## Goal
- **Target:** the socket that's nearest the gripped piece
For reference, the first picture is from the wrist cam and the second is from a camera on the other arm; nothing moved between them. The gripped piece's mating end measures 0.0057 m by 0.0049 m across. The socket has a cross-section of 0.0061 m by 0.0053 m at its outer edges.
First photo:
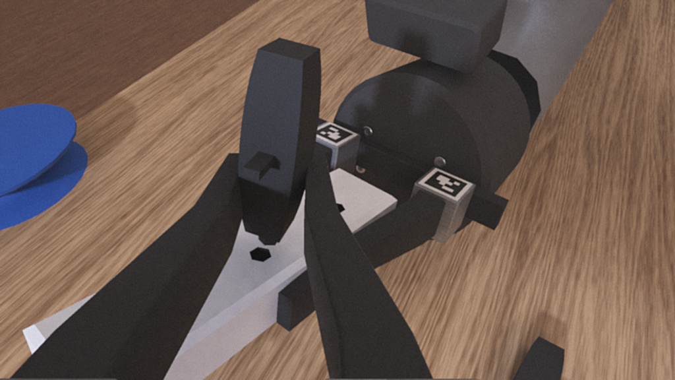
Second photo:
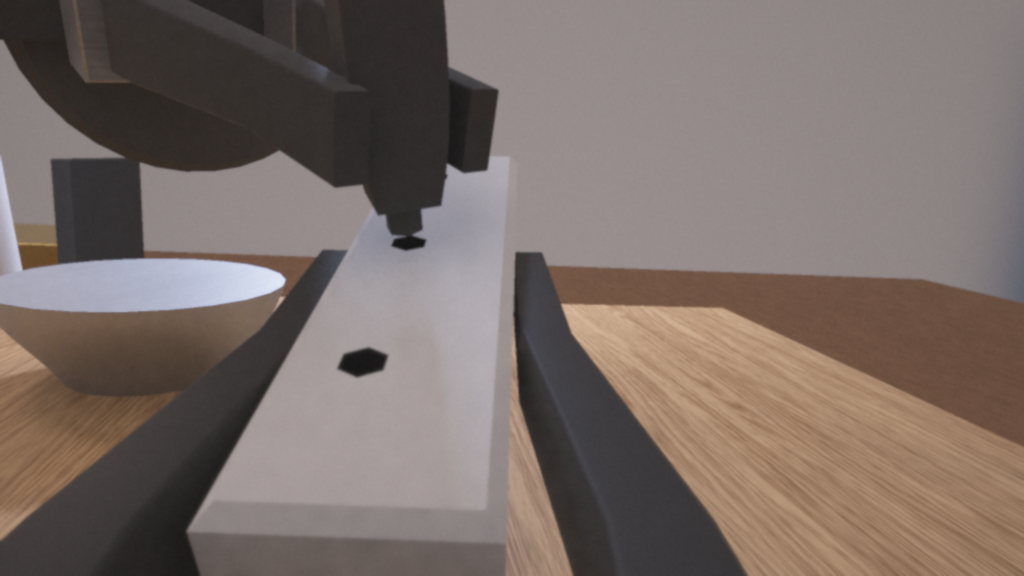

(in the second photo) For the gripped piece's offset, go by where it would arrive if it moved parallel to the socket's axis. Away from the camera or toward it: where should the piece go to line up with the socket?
Away from it

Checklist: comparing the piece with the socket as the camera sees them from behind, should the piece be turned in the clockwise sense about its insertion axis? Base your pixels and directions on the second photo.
Yes

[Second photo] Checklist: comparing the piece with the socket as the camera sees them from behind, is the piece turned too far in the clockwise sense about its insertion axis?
No

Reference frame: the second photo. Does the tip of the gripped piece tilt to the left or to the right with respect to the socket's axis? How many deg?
2° right

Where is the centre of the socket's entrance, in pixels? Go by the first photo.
(260, 254)

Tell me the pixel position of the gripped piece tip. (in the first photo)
(268, 239)

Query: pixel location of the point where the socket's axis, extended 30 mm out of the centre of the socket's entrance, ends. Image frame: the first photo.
(266, 154)

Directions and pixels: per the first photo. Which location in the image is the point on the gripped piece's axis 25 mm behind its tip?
(278, 158)

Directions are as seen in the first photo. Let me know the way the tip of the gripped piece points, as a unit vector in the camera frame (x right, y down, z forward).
[-0.17, 0.81, 0.56]

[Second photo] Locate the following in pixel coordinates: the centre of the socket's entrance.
(408, 242)

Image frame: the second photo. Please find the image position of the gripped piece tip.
(405, 229)

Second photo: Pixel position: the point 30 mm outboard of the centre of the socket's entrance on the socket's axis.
(397, 40)

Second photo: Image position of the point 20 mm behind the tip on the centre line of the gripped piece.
(390, 94)

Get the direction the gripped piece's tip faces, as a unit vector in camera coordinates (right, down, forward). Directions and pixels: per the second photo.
[0.02, 0.88, 0.48]

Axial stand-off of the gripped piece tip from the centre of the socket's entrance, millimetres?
3 mm

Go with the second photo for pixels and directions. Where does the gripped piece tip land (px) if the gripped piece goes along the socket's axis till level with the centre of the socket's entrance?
(406, 250)

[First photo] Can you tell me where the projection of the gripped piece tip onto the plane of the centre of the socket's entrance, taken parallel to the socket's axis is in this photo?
(268, 249)
